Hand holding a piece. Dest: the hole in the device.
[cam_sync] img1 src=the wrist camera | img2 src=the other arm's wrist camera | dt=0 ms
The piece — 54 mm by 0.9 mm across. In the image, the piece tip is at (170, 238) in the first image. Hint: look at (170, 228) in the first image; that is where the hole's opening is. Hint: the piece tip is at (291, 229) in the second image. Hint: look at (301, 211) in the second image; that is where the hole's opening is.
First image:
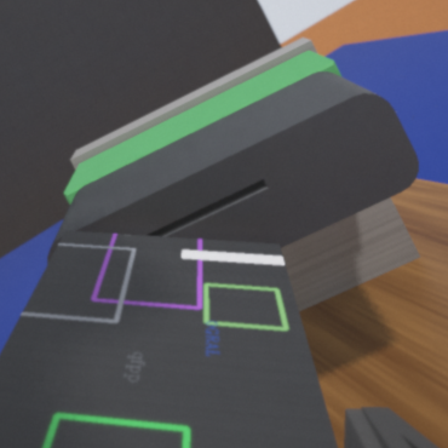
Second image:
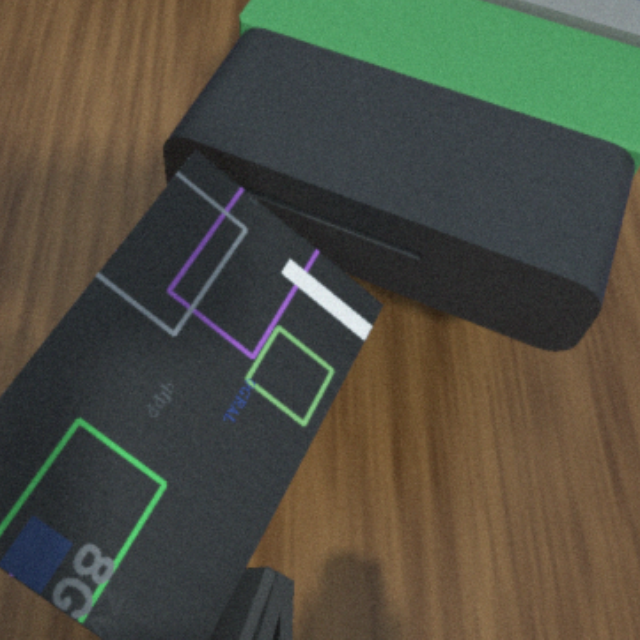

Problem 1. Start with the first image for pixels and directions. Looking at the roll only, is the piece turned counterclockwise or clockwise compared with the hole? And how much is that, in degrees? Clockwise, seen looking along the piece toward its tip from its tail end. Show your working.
Across its tip, its midline runs from (71, 232) to (273, 244)
Matched to the hole, that would run from (82, 276) to (262, 197)
So it's rolled about 28° clockwise
Answer: clockwise, 28°

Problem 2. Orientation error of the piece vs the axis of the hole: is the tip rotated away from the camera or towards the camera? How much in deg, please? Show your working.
If it were straight, the piece would be seen about 24° from end-on
It's seen about 26° from end-on
Its tail end leans 26 - 24 = 2° away from the camera, so its tip points towards the camera
Answer: towards, 2°
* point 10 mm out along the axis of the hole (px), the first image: (170, 246)
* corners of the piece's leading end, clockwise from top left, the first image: (71, 230), (273, 243), (273, 246), (71, 233)
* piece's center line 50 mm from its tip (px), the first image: (153, 379)
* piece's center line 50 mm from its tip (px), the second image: (168, 419)
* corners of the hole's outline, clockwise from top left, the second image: (191, 166), (418, 252), (417, 257), (191, 172)
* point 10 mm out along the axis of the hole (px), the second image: (283, 244)
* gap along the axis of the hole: 5.4 mm
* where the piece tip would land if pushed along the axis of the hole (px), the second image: (300, 211)
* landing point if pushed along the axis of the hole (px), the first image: (170, 229)
